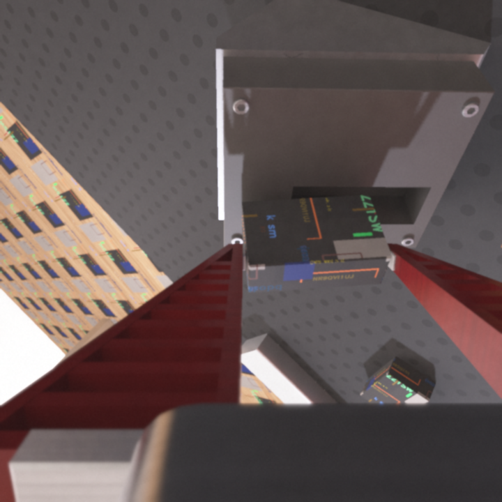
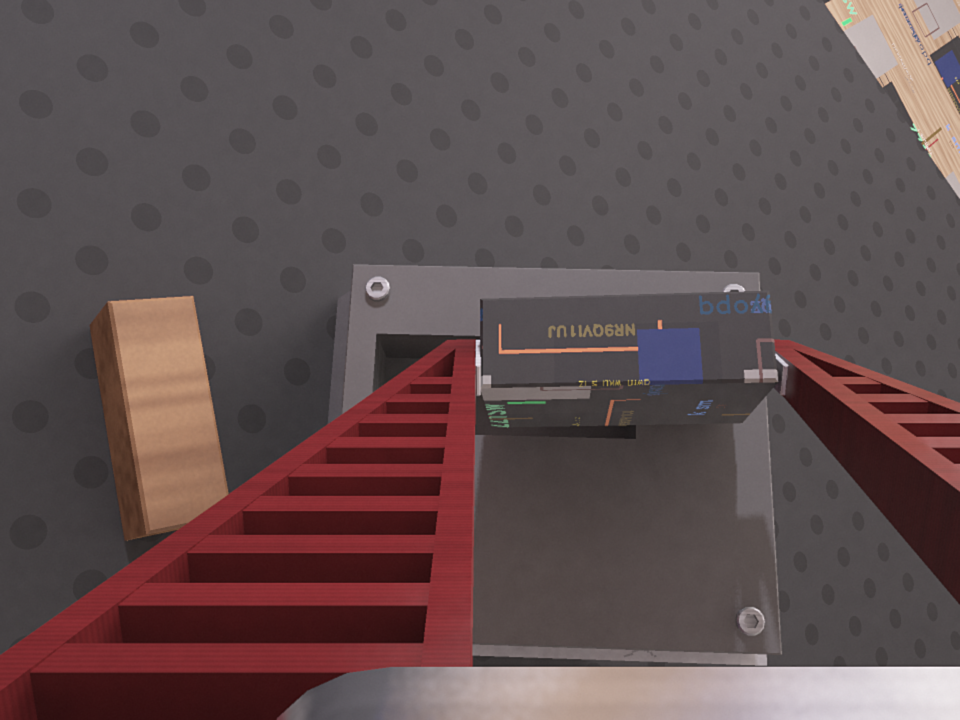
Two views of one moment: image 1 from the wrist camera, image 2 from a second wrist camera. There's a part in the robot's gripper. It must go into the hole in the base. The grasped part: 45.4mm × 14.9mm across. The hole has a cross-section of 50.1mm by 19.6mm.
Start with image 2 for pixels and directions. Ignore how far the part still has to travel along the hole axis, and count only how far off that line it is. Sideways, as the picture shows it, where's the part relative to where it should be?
Too far right
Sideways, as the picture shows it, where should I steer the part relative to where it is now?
Further left
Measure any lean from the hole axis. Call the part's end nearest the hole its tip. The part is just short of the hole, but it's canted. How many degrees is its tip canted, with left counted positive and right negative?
-3°
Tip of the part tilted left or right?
Right
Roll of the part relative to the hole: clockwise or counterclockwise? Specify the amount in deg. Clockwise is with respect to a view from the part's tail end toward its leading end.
counterclockwise, 2°
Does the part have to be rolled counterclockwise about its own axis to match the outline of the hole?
no
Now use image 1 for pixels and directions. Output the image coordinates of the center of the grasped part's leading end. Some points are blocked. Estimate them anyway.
[303, 212]
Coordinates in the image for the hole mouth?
[356, 206]
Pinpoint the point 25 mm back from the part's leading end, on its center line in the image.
[315, 265]
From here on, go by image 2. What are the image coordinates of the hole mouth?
[503, 385]
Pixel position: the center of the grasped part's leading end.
[614, 386]
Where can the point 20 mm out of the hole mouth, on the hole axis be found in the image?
[503, 354]
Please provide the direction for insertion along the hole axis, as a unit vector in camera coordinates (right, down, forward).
[0.03, 0.29, 0.96]
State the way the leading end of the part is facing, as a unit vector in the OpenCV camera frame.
[0.08, 0.29, 0.95]
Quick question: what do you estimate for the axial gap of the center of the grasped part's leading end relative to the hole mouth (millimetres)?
4 mm
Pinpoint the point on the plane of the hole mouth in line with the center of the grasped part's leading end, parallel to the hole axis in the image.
[611, 392]
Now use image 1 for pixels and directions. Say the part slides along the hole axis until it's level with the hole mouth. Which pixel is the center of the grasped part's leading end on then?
[302, 204]
